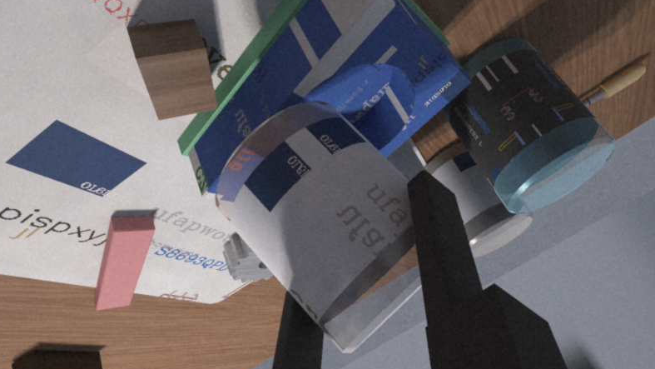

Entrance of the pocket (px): [352, 123]
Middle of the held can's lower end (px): [277, 160]
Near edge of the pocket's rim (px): [335, 73]
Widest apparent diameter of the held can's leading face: 143 px
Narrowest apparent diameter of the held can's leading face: 66 px
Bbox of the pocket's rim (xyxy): [285, 63, 415, 169]
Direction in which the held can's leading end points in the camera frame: [-0.68, -0.71, 0.19]
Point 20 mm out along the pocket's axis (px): [371, 157]
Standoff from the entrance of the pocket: 14.6 mm
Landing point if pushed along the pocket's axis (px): [265, 132]
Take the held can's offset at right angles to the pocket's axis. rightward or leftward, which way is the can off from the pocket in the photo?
leftward
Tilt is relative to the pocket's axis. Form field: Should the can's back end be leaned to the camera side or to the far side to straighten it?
The back end should be leaned 12° to the camera side.
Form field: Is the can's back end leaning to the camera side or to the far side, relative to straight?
The back end leans 12° to the far side.
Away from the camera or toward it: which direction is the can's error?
Toward the camera.
